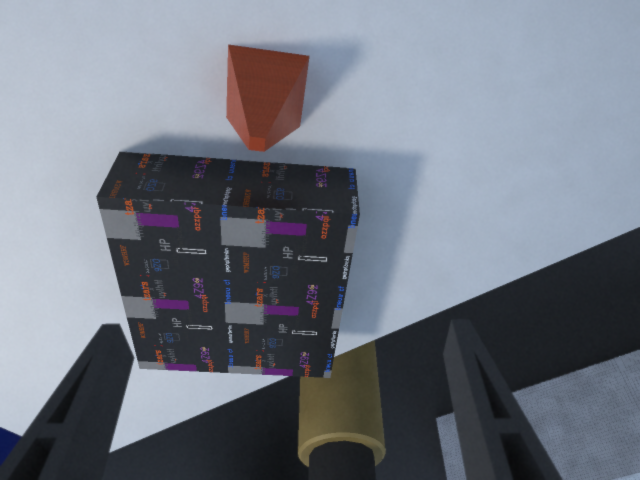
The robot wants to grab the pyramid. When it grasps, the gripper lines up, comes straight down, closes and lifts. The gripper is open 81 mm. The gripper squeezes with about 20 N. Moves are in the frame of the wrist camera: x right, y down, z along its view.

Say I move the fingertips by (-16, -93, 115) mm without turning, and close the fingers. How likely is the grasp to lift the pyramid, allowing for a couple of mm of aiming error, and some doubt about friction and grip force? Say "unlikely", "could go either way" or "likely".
could go either way
